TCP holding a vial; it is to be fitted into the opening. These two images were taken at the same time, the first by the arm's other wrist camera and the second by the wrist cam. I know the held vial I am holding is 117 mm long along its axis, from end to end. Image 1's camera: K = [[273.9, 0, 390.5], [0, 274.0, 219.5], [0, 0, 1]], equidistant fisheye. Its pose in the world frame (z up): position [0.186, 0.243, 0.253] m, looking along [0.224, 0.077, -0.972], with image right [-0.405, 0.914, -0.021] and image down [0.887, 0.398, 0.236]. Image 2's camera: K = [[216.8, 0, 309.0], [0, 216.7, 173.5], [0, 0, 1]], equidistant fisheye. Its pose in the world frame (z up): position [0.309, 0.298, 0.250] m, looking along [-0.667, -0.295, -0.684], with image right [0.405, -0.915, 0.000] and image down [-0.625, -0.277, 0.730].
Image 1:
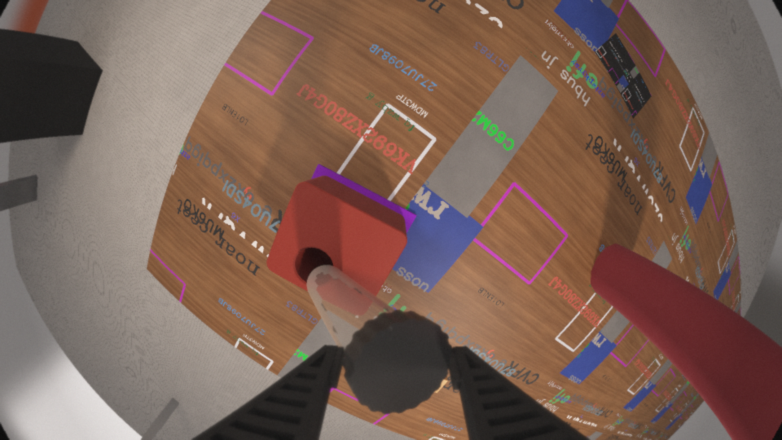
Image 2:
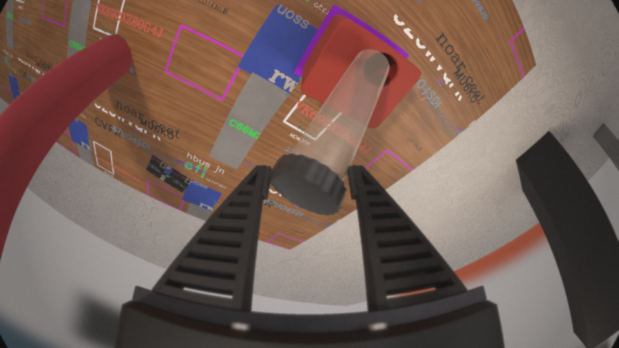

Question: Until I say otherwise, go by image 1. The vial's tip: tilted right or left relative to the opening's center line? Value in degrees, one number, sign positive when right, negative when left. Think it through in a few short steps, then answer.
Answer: Tip at [326, 284]
50 mm back along its center line: [345, 306]
If it were straight, that would be at [304, 326]
The difference has a component of 40.3 px right
At about 1.87 px/mm, that's 40.3 / 1.87 = 21.6 mm
Its back end leans asin(21.6 / 50) = 26° that way, so its tip points left
So: -26

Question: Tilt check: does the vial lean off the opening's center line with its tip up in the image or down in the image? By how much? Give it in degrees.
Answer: down, 12°

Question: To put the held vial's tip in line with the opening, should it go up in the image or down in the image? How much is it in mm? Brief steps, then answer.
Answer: Tip at [326, 284], opening at [313, 267]
Gap along the axis ≈ 10.8 mm
Pushed straight in, it lands at [329, 277]
Its miss has a component of 9.3 px down in the image
Scale that way ≈ 1.28 px/mm
Offset = 9.3 / 1.28 = 7.3 mm
So: up, 7.3 mm
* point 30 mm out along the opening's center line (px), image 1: [300, 286]
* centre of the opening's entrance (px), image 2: [381, 69]
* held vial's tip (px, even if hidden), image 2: [372, 64]
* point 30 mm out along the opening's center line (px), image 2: [392, 84]
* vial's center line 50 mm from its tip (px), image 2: [352, 100]
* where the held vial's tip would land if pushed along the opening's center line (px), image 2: [368, 60]

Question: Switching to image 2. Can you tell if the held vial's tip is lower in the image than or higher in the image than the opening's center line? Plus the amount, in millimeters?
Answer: higher, 7.3 mm
